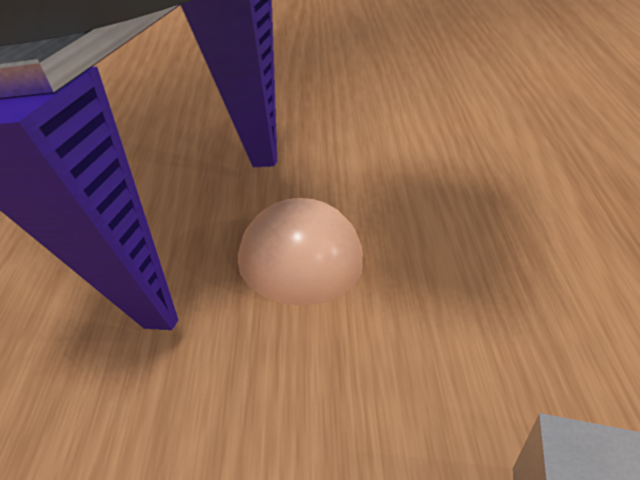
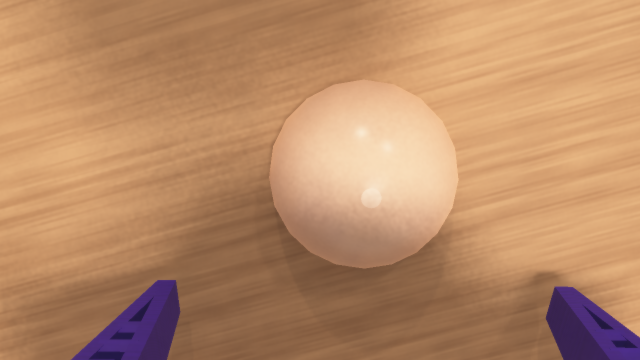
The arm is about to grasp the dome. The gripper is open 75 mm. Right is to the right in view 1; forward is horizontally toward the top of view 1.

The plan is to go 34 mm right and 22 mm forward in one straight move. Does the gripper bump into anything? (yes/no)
yes
